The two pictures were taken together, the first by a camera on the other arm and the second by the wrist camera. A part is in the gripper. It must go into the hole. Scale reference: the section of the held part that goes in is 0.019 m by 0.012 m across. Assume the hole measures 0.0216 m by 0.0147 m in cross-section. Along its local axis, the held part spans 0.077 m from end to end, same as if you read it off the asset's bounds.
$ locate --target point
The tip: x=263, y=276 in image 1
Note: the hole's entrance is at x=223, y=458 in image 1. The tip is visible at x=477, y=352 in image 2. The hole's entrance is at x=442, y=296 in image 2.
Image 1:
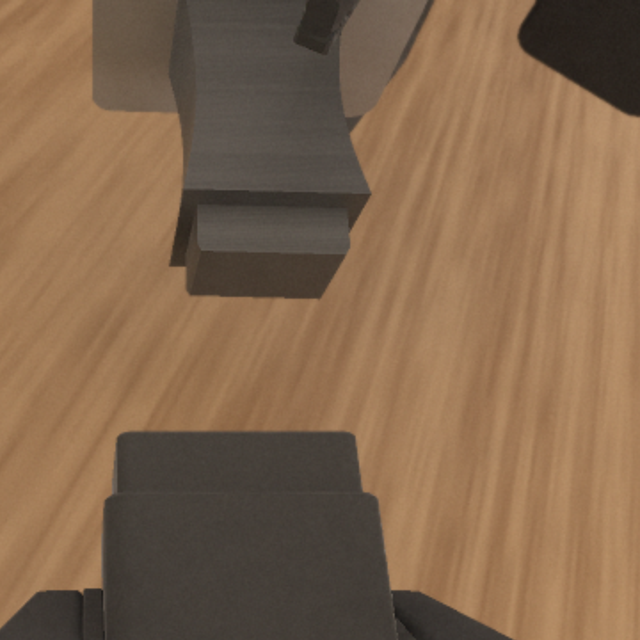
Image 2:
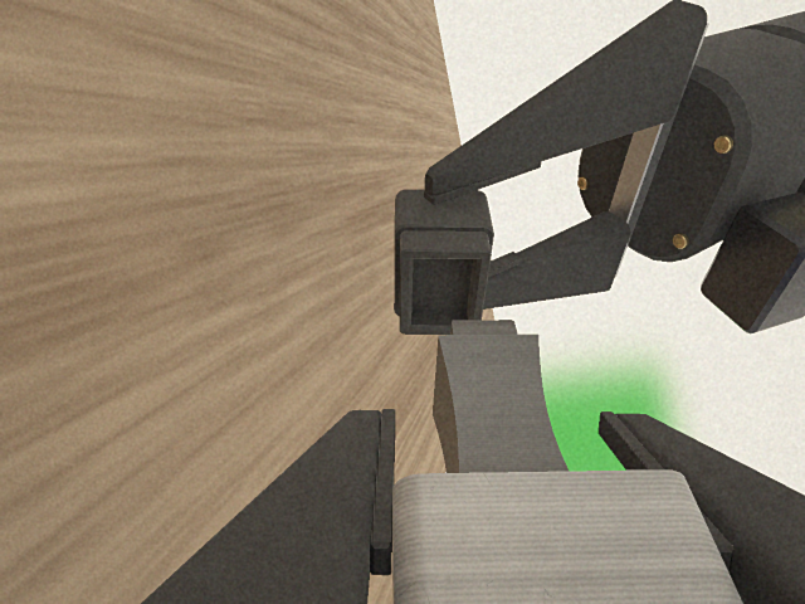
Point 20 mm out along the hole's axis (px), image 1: x=213, y=319
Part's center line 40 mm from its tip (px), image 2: x=512, y=549
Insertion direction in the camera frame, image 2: [0.01, -0.68, 0.73]
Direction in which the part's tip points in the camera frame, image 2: [-0.02, -0.66, 0.75]
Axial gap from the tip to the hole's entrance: 23.4 mm
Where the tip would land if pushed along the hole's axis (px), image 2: x=467, y=278
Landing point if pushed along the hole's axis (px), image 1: x=279, y=444

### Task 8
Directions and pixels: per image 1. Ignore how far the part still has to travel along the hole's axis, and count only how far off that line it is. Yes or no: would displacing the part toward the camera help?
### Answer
No

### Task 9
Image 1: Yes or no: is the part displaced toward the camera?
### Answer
Yes

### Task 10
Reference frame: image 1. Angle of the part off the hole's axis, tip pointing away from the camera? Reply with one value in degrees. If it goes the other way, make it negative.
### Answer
1

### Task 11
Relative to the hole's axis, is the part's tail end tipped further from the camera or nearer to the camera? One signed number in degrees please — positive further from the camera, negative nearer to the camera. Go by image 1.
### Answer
-1

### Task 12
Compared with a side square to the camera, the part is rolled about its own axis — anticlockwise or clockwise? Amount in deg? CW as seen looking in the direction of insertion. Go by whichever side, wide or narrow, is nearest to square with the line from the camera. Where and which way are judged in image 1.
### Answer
Anticlockwise, 14°

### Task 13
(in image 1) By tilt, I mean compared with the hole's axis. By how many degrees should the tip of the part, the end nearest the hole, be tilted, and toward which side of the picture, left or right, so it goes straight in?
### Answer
2° to the right

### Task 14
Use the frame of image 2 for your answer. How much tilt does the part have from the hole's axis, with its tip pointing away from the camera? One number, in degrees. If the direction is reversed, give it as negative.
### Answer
1

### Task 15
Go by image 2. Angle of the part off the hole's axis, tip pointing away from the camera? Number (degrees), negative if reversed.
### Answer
1

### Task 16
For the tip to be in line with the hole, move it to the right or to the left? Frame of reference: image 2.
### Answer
Left

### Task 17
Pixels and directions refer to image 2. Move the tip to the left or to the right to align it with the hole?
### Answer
Left
